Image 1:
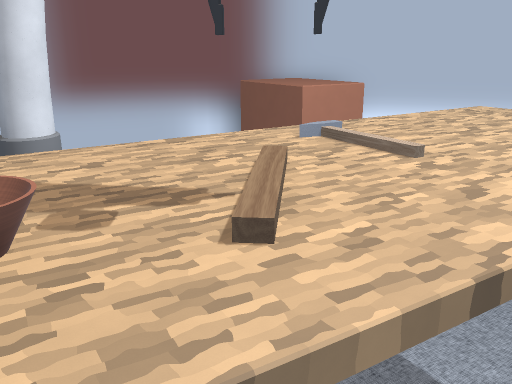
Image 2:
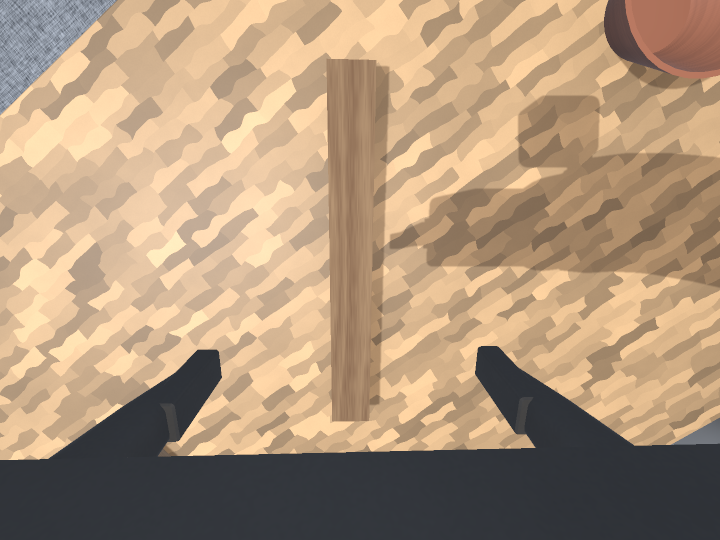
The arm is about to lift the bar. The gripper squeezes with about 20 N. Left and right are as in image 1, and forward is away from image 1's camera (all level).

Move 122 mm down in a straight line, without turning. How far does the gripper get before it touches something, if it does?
All the way
